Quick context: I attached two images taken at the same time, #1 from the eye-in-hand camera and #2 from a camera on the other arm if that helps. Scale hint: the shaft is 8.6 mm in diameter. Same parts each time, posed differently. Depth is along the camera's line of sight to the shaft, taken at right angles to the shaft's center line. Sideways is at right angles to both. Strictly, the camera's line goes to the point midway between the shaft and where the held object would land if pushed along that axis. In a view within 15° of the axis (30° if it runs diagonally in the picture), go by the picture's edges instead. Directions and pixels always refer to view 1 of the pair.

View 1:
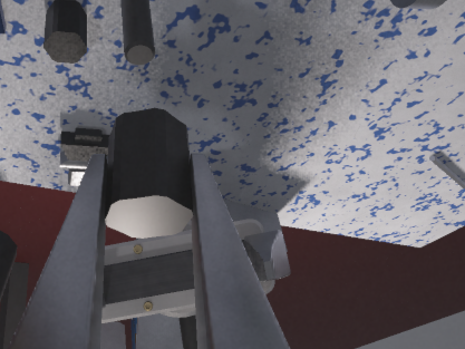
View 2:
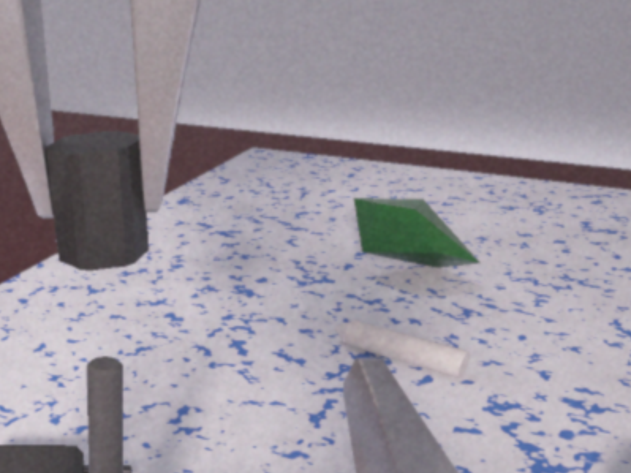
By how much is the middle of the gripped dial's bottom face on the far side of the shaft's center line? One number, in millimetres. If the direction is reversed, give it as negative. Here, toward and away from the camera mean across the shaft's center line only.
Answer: +1.3
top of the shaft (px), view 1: (139, 55)
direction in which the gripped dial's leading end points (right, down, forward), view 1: [-0.02, -0.83, 0.56]

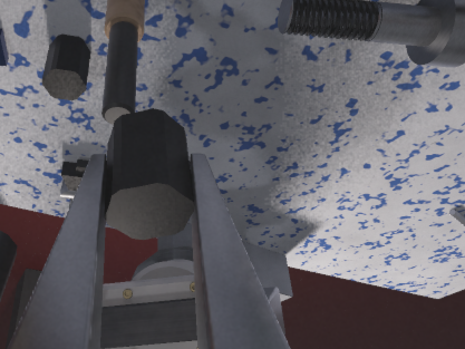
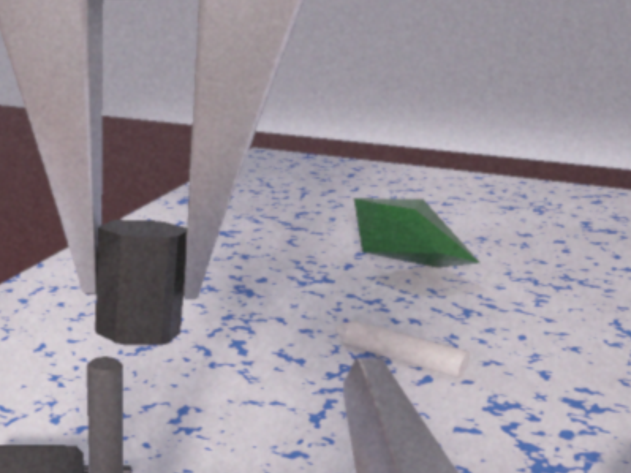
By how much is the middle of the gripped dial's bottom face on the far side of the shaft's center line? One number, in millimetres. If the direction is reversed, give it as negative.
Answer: -1.0
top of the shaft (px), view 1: (118, 116)
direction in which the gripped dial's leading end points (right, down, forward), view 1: [-0.04, -0.73, 0.68]

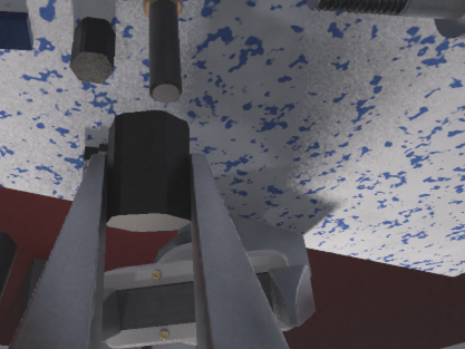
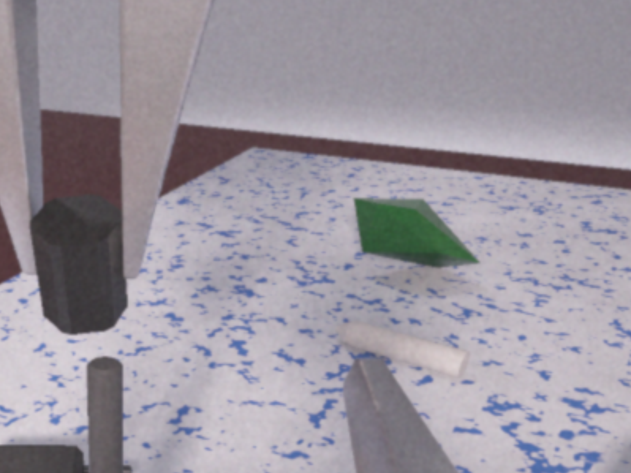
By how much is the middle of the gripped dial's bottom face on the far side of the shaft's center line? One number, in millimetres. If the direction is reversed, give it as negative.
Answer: -1.8
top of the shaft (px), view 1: (165, 93)
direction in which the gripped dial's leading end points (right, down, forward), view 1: [0.00, -0.95, 0.31]

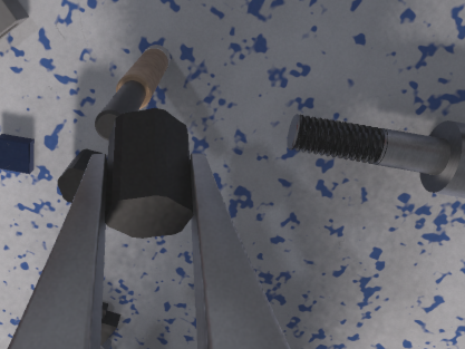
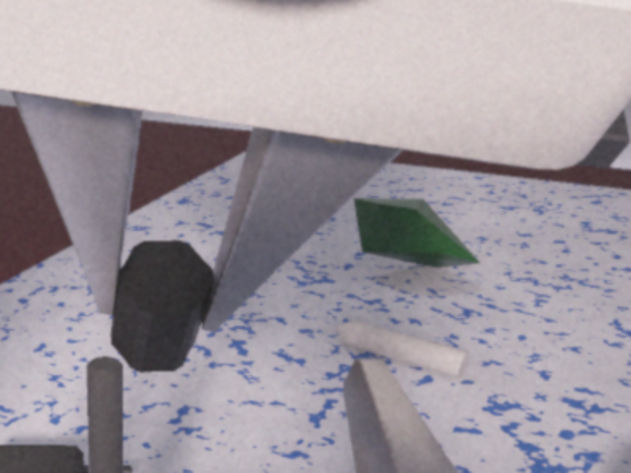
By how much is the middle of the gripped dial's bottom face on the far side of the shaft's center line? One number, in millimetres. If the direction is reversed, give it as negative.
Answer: -6.0
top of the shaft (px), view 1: (110, 126)
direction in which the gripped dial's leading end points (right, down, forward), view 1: [-0.02, -0.83, 0.56]
